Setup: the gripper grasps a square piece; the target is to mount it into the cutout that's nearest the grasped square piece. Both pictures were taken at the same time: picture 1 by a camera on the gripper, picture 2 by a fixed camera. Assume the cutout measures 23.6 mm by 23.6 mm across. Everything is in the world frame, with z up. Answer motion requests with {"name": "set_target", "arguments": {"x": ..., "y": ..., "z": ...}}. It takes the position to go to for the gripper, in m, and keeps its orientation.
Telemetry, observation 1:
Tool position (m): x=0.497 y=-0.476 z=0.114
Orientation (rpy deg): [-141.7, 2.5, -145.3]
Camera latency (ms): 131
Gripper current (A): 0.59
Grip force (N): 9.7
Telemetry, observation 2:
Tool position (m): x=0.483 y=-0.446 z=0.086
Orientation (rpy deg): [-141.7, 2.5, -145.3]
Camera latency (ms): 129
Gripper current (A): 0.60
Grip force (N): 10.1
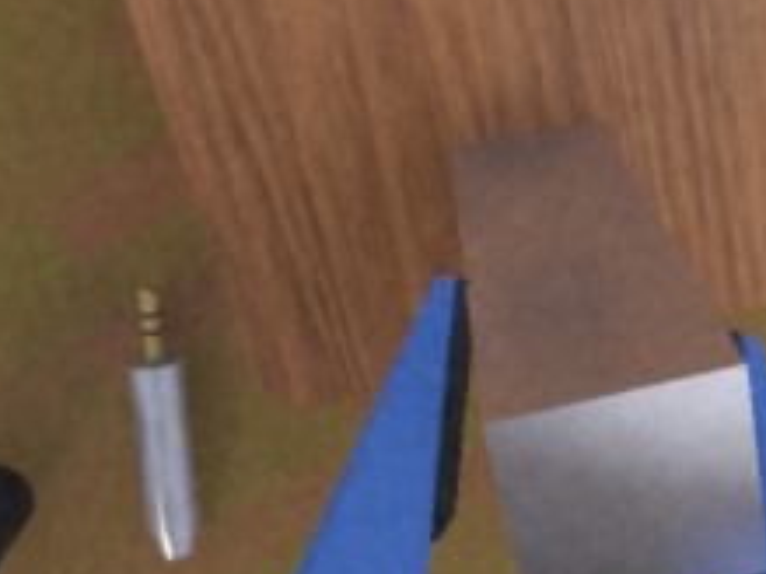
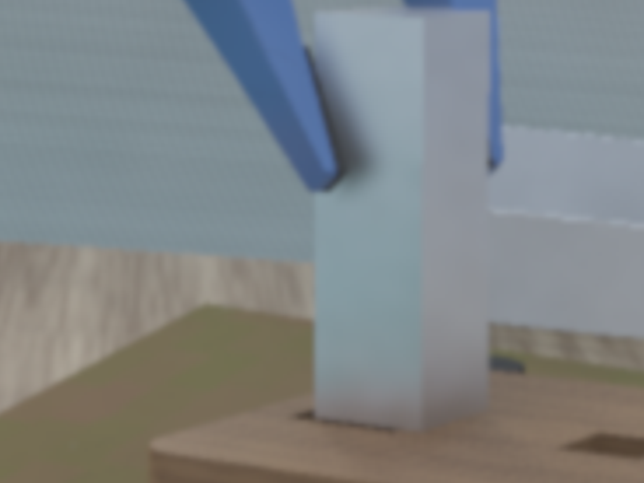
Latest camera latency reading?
129 ms
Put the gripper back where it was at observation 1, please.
{"name": "set_target", "arguments": {"x": 0.497, "y": -0.476, "z": 0.114}}
